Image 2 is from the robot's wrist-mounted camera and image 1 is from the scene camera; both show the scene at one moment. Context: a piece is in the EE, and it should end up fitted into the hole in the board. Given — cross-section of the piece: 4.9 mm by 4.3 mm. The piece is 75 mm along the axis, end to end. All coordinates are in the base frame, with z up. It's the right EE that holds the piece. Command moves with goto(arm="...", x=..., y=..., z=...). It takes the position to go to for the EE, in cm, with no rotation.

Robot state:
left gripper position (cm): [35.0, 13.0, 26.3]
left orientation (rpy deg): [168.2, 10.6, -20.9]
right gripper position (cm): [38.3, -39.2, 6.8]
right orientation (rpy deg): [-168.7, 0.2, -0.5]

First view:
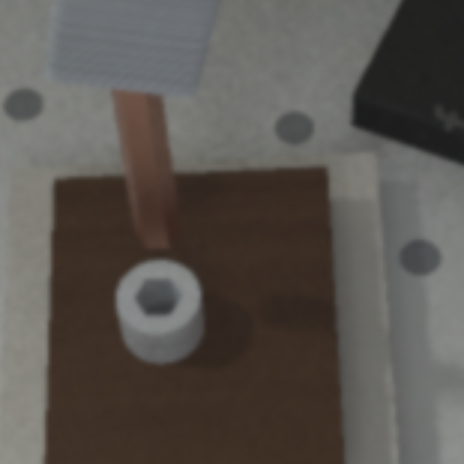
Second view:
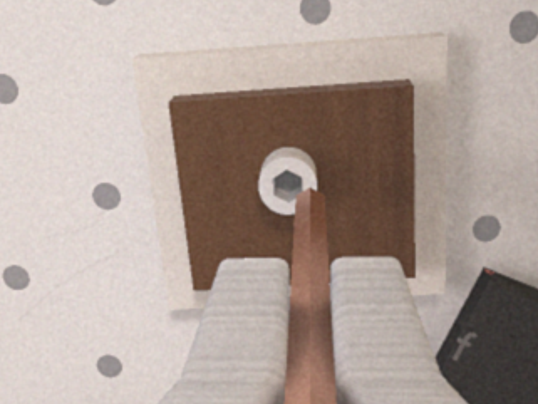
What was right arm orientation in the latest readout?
[-168.7, 0.2, -0.5]

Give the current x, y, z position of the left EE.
[35.0, 13.0, 26.3]
